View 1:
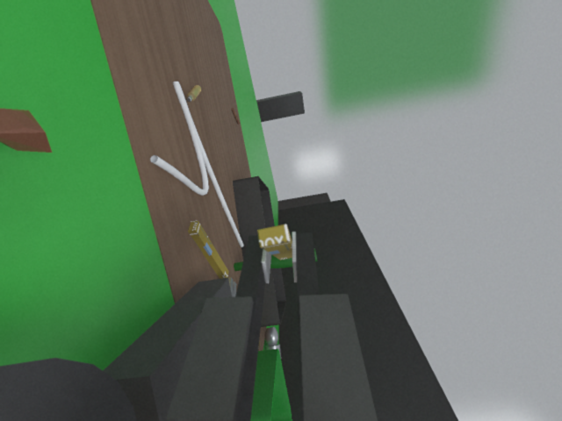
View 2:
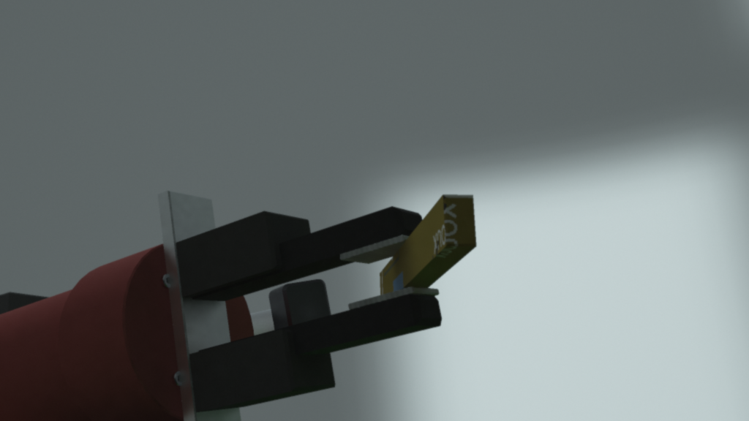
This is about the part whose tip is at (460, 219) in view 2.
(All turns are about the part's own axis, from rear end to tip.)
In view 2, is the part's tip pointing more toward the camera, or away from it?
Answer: Toward

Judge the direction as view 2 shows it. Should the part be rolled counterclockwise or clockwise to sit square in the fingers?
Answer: Counterclockwise
